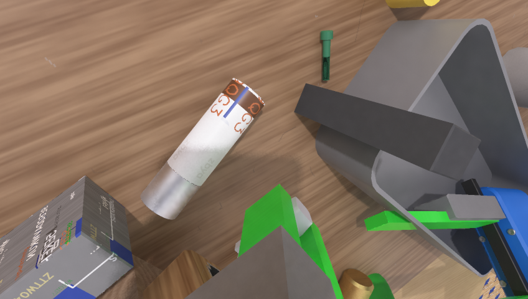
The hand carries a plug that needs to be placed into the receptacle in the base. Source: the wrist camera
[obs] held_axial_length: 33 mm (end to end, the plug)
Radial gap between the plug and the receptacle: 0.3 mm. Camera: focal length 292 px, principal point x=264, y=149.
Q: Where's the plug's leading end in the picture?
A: x=243, y=255
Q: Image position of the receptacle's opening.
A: x=218, y=276
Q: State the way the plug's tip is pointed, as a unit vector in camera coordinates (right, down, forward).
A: [-0.76, 0.63, 0.15]
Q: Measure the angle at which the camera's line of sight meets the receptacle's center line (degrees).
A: 73.9°
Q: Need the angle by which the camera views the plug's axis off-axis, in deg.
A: 66.1°
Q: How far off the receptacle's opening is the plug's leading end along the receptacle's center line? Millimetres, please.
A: 15 mm
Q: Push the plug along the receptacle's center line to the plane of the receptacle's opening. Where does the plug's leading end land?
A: x=218, y=281
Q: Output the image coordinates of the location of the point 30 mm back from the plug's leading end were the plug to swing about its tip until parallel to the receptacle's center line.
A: x=291, y=205
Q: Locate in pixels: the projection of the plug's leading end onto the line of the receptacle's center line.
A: x=242, y=252
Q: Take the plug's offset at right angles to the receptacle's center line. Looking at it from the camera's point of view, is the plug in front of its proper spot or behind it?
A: front
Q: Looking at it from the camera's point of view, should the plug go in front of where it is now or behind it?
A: behind
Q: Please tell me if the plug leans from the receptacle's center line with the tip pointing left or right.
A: Left
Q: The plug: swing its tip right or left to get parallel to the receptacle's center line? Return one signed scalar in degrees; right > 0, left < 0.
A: 8.0
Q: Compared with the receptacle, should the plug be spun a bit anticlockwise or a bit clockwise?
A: anticlockwise
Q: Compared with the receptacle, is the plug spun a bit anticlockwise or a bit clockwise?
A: clockwise
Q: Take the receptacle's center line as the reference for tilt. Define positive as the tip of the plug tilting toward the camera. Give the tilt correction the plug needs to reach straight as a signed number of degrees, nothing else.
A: 13.7
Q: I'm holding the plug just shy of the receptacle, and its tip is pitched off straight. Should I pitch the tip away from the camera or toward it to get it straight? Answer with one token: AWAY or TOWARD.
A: TOWARD
